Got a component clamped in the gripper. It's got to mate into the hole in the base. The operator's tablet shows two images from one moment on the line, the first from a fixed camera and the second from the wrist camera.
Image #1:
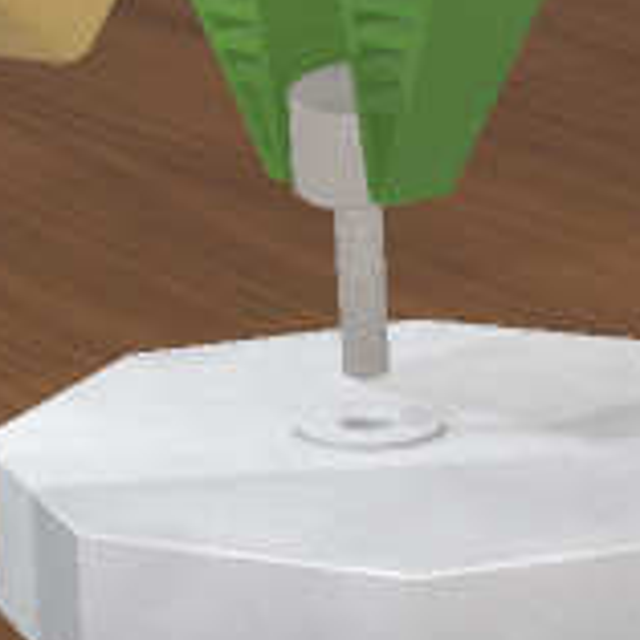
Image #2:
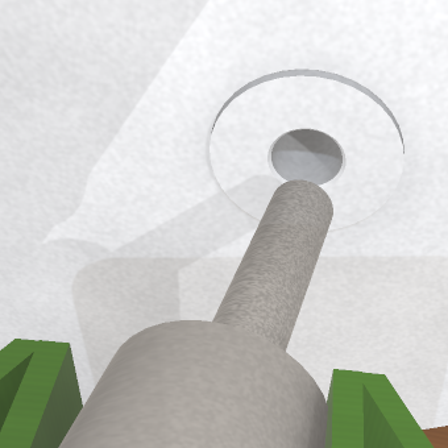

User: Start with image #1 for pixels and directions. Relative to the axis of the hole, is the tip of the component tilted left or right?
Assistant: right

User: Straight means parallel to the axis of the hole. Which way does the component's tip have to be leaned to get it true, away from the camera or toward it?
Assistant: Toward
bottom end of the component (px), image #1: (366, 368)
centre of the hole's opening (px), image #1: (368, 421)
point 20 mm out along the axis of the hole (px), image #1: (366, 291)
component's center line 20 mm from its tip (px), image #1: (359, 248)
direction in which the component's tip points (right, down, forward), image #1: [0.13, 0.85, 0.50]
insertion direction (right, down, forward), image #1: [0.06, 0.96, 0.29]
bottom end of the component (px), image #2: (302, 208)
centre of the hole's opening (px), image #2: (306, 160)
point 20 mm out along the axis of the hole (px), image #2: (295, 291)
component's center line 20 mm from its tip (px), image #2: (254, 323)
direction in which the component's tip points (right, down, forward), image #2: [0.18, -0.61, 0.77]
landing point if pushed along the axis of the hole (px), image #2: (306, 158)
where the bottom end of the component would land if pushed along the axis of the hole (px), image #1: (367, 422)
